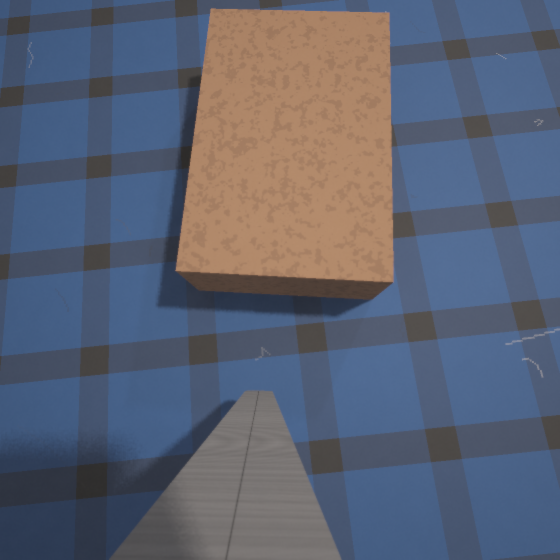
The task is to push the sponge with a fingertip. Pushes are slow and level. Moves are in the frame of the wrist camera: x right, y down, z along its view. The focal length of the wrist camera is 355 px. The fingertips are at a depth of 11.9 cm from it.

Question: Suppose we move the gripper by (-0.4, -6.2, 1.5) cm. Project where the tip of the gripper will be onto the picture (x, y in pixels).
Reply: (252, 219)

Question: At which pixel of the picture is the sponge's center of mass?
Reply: (291, 154)

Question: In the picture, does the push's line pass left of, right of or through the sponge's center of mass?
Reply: Left of it

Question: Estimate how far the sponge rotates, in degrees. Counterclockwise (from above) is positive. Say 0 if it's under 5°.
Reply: -6

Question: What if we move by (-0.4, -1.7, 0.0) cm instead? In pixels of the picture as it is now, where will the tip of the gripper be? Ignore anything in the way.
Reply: (247, 347)

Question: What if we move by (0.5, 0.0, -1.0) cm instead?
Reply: (273, 408)

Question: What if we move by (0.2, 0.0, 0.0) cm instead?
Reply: (266, 397)
